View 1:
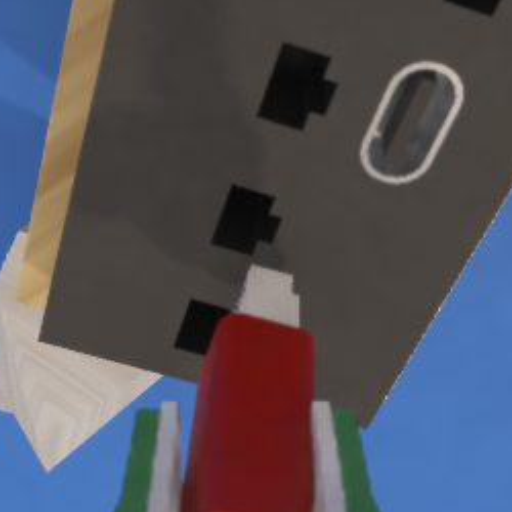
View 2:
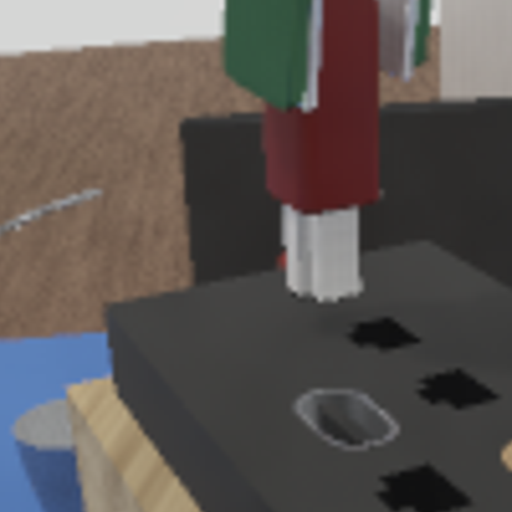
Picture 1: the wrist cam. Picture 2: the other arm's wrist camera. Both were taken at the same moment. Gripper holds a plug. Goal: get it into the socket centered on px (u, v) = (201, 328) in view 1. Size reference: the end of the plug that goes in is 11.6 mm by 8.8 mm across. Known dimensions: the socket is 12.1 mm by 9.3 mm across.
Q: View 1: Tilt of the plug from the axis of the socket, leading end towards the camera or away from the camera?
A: away
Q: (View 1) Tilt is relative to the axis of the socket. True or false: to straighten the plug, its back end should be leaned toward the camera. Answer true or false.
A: false
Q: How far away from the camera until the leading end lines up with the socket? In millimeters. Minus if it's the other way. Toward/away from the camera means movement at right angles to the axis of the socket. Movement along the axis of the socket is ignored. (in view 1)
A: 14.1
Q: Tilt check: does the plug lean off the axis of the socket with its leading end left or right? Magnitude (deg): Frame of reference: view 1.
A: 0°
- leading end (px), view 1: [261, 297]
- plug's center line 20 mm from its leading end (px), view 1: [254, 383]
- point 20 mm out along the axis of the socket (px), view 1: [187, 414]
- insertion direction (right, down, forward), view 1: [0.07, -0.64, 0.77]
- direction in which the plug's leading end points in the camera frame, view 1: [0.07, -0.60, 0.80]
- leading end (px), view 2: [325, 285]
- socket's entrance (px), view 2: [324, 288]
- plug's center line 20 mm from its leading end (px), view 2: [321, 164]
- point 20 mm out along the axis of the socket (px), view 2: [318, 174]
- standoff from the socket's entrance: 6.6 mm
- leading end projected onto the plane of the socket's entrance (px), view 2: [327, 324]
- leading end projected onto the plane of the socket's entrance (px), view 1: [263, 271]
